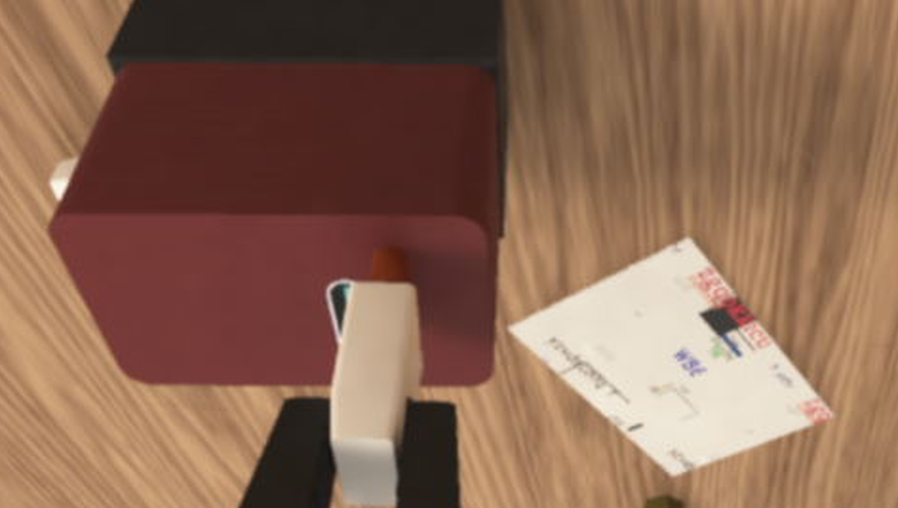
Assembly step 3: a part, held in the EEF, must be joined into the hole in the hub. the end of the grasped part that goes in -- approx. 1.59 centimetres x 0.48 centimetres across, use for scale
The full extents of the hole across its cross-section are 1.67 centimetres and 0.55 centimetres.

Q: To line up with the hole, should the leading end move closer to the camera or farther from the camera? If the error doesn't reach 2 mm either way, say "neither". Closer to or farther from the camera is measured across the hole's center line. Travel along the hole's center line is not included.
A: farther
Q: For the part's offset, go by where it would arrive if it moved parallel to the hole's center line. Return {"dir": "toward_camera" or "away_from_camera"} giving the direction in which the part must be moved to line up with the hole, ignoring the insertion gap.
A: {"dir": "away_from_camera"}
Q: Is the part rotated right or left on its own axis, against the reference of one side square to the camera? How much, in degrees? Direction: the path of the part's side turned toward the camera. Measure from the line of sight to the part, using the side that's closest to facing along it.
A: left, 9.9 deg
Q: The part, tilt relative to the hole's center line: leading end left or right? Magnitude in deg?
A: right, 0.2 deg
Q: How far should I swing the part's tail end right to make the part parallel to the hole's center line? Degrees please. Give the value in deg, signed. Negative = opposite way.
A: +0.2
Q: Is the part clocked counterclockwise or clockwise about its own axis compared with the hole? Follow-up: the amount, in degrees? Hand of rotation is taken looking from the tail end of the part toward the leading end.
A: clockwise, 2.2 deg
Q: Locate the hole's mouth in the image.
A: [354, 321]
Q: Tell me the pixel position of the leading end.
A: [393, 284]
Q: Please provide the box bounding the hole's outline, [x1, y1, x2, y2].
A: [329, 282, 377, 356]
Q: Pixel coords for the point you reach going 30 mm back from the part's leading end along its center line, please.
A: [370, 453]
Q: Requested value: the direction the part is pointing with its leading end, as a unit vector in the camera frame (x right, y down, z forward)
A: [0.01, -0.80, 0.61]
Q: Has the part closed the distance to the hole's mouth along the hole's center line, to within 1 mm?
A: yes
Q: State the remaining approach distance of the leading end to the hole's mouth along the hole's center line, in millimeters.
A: 0 mm
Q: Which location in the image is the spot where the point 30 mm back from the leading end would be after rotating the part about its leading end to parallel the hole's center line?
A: [371, 453]
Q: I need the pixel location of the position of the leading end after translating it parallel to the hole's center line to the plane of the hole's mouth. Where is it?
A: [394, 284]
